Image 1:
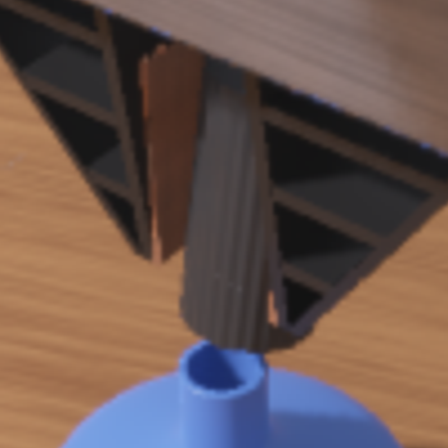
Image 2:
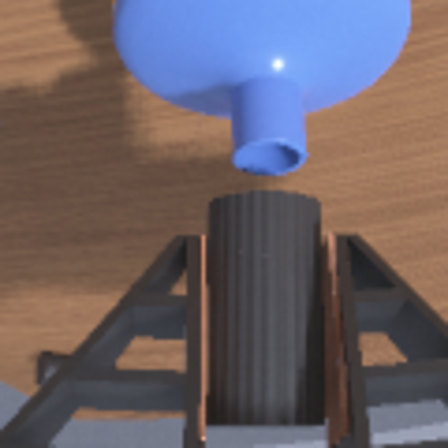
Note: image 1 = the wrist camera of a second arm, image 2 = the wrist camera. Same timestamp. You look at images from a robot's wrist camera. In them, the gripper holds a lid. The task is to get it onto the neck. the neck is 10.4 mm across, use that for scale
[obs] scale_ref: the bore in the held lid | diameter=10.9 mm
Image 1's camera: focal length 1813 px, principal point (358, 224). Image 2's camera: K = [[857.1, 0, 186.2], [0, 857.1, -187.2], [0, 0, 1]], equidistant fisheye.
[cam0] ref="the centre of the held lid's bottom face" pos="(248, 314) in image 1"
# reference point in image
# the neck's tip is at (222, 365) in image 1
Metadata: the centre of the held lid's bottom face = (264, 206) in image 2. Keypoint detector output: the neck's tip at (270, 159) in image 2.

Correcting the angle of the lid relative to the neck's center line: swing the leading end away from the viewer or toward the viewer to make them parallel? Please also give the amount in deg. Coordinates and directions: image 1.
Away, 7.2 degrees
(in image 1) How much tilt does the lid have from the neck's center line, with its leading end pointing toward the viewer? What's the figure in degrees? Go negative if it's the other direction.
+7.2
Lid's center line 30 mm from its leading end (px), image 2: (263, 416)
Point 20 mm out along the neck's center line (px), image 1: (216, 230)
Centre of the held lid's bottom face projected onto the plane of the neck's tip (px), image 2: (262, 172)
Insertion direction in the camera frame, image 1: [-0.01, 0.78, 0.62]
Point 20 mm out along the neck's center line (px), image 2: (276, 290)
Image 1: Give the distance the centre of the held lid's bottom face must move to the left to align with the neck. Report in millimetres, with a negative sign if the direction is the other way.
+3.1
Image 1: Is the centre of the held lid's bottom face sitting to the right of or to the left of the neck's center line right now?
Right
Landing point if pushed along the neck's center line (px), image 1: (249, 349)
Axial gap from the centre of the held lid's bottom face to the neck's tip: 5.5 mm
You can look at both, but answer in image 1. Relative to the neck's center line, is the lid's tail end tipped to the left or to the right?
Right
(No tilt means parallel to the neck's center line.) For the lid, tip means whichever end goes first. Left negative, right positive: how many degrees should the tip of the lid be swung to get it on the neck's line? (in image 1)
7.5°
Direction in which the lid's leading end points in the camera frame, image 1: [-0.13, 0.85, 0.50]
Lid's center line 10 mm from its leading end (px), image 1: (257, 240)
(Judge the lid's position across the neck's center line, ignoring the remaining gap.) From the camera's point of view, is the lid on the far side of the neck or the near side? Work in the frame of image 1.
The far side
